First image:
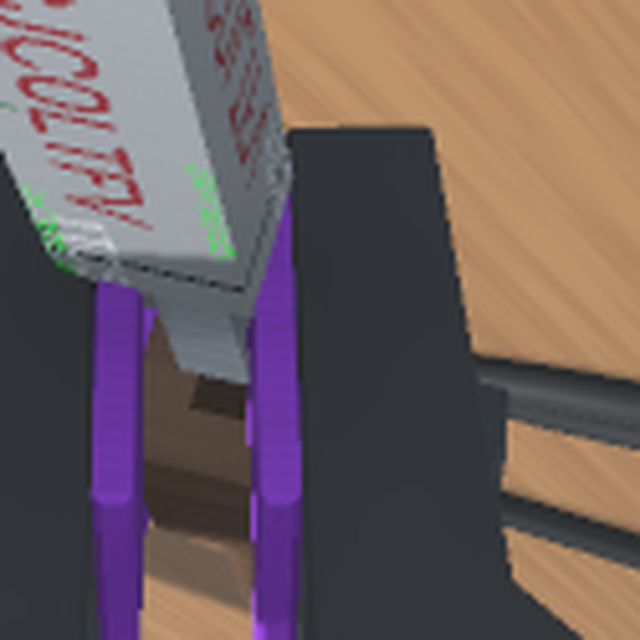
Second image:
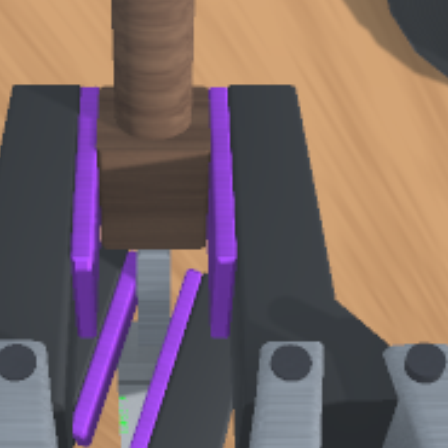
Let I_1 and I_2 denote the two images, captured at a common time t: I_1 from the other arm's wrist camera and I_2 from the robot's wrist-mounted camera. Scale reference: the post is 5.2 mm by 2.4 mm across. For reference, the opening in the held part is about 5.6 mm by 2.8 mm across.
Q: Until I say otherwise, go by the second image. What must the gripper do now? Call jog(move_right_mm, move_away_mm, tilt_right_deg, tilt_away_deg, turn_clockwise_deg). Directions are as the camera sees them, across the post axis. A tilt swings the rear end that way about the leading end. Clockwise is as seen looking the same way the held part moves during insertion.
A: jog(-0.1, 0.0, 0, 0, 0)
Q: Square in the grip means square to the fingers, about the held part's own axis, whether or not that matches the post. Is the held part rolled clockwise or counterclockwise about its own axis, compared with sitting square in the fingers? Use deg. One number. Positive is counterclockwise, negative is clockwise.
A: 0.0
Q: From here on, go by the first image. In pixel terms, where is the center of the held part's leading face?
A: (230, 398)
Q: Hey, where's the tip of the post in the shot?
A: (220, 364)
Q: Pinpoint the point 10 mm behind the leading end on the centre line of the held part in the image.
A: (244, 440)
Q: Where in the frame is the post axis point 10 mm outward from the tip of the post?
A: (234, 408)
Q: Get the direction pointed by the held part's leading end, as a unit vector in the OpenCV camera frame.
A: [-0.12, -0.37, -0.92]
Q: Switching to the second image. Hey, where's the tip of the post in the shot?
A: (153, 250)
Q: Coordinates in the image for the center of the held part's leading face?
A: (154, 217)
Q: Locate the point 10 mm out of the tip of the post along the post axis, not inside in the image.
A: (153, 207)
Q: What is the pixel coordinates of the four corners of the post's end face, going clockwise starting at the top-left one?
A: (140, 247), (166, 247), (167, 253), (140, 253)
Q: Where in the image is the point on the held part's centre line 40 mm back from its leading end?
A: (152, 5)
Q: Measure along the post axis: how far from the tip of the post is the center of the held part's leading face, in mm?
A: 7.7 mm
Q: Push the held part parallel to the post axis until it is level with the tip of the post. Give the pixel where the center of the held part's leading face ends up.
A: (154, 250)
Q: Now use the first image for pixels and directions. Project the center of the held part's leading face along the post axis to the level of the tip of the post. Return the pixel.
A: (219, 364)
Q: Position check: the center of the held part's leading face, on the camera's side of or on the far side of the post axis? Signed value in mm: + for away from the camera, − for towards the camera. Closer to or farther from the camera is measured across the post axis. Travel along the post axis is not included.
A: 0.0
